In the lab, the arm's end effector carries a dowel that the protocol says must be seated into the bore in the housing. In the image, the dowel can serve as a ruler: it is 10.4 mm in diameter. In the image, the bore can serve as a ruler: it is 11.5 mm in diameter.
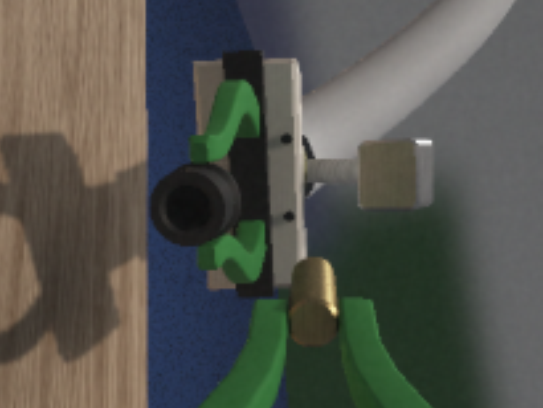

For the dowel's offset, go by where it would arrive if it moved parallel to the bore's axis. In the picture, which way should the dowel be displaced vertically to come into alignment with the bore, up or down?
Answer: Up
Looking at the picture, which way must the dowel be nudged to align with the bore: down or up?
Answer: Up
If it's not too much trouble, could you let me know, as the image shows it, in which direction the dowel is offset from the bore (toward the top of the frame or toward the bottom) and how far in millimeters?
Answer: Toward the bottom of the frame, 16 mm
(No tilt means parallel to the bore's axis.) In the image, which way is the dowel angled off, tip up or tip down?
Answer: Tip up
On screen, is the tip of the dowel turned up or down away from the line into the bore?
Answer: up
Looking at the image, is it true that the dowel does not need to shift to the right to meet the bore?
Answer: Yes
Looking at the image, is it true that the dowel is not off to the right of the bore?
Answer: No
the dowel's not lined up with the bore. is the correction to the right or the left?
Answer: to the left
